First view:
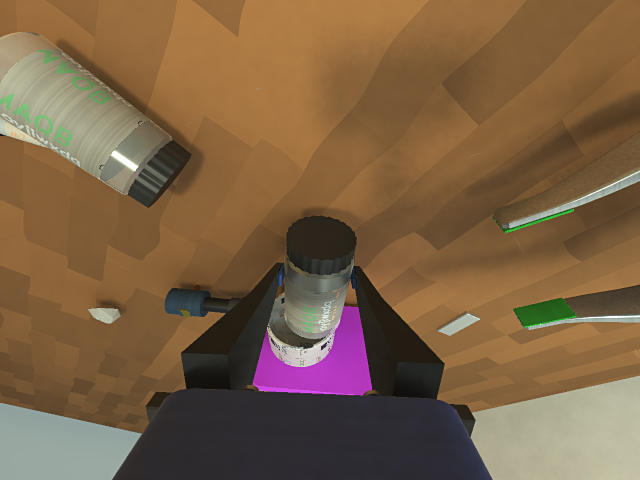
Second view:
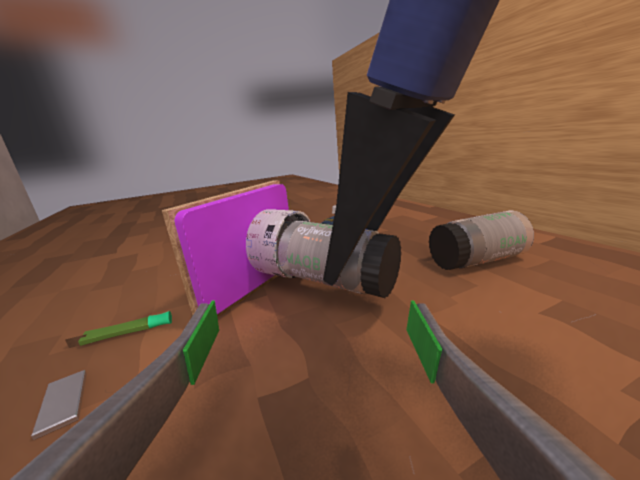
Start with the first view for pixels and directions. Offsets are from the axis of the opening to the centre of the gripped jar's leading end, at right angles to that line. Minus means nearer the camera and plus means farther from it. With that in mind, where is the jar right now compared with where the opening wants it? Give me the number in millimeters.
-2 mm

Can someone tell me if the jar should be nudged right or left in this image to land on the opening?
It should be nudged left.

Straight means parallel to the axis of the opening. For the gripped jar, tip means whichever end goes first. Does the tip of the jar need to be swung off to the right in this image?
Yes.

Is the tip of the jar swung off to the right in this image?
No.
